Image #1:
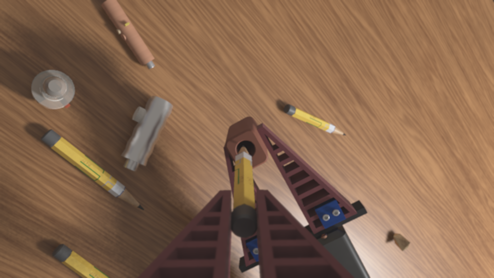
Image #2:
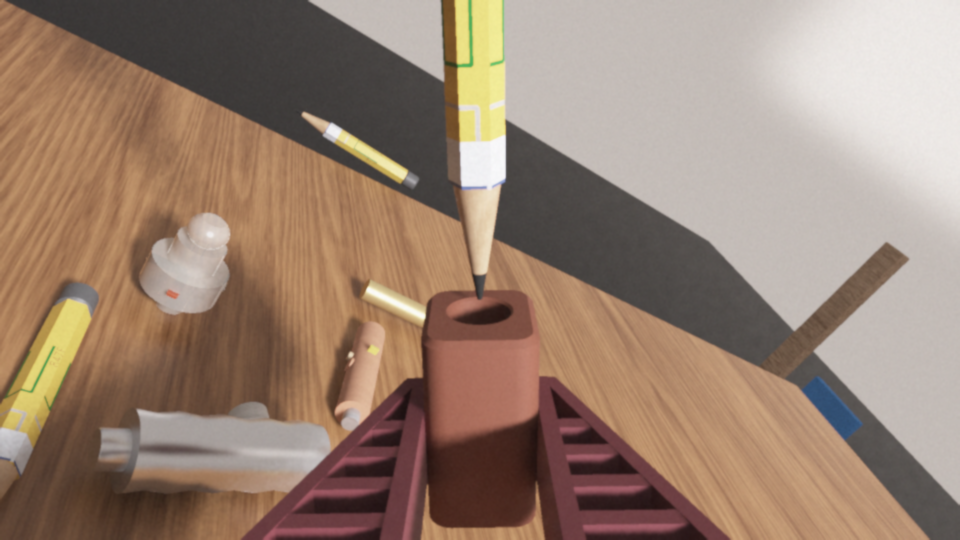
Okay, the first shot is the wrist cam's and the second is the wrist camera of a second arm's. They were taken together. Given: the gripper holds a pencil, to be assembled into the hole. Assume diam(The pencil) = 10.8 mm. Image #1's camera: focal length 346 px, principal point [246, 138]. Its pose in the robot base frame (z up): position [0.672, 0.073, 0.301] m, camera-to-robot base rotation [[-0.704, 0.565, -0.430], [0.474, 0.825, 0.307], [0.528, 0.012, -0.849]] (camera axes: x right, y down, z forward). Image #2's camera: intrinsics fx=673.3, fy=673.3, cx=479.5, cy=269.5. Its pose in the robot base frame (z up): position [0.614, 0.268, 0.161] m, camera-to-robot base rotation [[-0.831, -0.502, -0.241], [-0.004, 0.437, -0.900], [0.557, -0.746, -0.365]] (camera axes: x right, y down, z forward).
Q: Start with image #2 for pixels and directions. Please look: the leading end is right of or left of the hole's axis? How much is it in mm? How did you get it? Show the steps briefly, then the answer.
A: Leading end at [479, 298], hole at [479, 310]
Gap along the axis ≈ 1.1 mm
Pushed straight in, it lands at [479, 303]
Its miss has a component of 0.0 px left
Scale that way ≈ 4.89 px/mm
Offset = 0.0 / 4.89 = 0.0 mm
Answer: 0.0 mm
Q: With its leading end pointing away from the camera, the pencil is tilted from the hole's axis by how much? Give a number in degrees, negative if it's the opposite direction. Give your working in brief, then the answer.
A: If it were straight, the pencil would be seen about 66° from end-on
It's seen about 63° from end-on
Its tail end leans 66 - 63 = 3° towards the camera, so its leading end points away from the camera
Answer: 3
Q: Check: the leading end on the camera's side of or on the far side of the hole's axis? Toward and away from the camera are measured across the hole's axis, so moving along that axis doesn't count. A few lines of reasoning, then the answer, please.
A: Image #2: leading end at [479, 298], hole at [479, 310]
Image #1: leading end at [243, 146], hole at [245, 149]
Let g be the gap along the axis, d the offset away from image #2's camera, and s the offset to the right in image #2
s ≈ 0.0 mm
In image #2 it looks 2.4 mm out along the axis: 0.91 g + 0.42 d = 2.4
In image #1 it looks -2.3 mm out along the axis: 0.29 g - 0.83 d - 0.48 s = -2.3
Solving: g = 1.2 mm, d = 3.2 mm
Answer: far side
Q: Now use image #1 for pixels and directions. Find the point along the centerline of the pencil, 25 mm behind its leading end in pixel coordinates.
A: [243, 160]
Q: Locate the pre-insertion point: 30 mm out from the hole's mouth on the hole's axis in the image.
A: [245, 164]
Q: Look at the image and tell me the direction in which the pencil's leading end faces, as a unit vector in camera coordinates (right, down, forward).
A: [-0.01, -0.31, 0.95]
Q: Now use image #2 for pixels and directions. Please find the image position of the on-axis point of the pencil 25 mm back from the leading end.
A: [476, 181]
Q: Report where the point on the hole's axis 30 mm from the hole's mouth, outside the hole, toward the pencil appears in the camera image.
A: [478, 163]
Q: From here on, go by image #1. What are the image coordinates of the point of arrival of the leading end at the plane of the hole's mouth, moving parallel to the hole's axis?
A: [243, 145]
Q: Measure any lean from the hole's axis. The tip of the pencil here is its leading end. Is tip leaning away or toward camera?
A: toward
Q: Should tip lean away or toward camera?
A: away
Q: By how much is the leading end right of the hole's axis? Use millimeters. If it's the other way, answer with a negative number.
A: -1.7
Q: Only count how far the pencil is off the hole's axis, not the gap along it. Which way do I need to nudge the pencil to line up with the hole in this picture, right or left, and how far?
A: Right, 1.7 mm
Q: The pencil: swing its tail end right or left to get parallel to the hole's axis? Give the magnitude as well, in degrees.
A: 1° left
